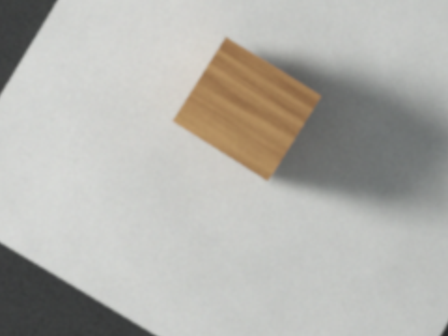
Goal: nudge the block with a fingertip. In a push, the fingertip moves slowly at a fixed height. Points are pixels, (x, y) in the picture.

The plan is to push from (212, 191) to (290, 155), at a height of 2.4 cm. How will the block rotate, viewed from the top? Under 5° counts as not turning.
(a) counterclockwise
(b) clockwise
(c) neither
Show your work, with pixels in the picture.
In the picture, it goes mostly right.
The center of mass is at (247, 110).
The push's line passes below the center of mass.
Pushing right, below the center of mass, turns it counterclockwise.
Answer: a
